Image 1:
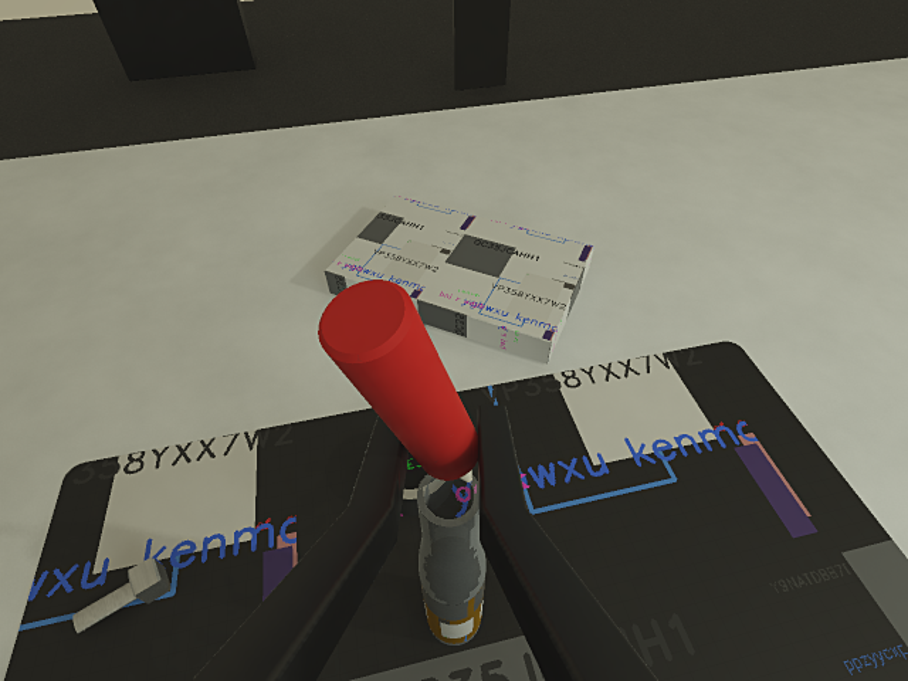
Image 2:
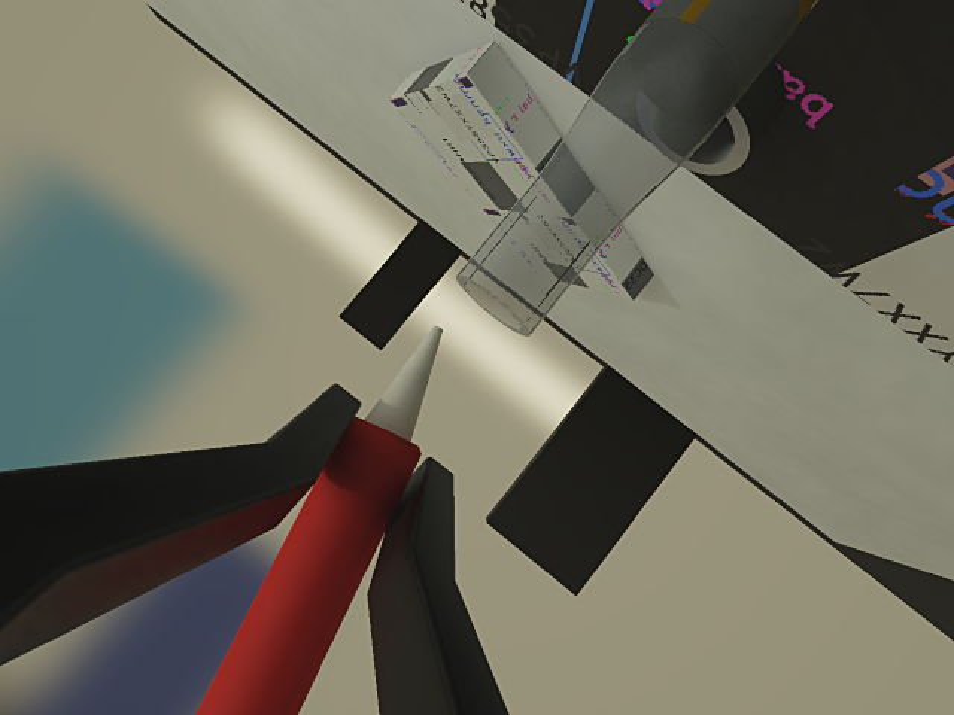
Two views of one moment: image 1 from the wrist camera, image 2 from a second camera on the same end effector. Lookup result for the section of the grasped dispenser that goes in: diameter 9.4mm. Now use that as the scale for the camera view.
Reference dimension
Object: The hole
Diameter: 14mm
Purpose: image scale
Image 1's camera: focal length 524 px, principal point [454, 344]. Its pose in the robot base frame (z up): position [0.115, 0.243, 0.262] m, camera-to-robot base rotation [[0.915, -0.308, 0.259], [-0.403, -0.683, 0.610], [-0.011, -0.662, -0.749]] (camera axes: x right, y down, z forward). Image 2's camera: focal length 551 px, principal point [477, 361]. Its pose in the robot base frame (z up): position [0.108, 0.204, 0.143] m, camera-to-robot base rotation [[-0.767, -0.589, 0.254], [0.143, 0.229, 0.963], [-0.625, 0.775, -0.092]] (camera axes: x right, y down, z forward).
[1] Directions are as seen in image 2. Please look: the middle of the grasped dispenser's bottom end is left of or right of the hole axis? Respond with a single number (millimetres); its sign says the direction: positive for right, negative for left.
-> -5.3
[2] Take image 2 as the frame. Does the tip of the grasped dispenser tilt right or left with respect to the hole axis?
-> left
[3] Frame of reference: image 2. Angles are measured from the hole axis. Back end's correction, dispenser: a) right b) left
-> b
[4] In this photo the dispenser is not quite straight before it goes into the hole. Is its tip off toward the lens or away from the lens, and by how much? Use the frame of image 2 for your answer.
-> Away from the lens, 8°
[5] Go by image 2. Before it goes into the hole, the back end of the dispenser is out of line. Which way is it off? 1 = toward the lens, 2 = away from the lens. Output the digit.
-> 1
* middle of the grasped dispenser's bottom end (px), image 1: [468, 478]
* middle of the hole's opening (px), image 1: [449, 495]
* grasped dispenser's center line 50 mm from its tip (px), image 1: [416, 397]
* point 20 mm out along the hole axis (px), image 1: [447, 459]
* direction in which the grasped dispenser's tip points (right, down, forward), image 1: [0.22, 0.52, 0.83]
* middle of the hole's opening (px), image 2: [492, 306]
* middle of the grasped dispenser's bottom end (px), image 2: [438, 328]
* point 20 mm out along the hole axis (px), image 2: [426, 387]
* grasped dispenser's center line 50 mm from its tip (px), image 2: [311, 585]
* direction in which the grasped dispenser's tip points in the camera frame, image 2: [0.42, -0.88, 0.21]
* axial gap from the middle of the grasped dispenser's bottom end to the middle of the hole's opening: 9.9 mm
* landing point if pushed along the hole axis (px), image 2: [471, 288]
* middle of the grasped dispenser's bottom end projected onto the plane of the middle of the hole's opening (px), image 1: [468, 495]
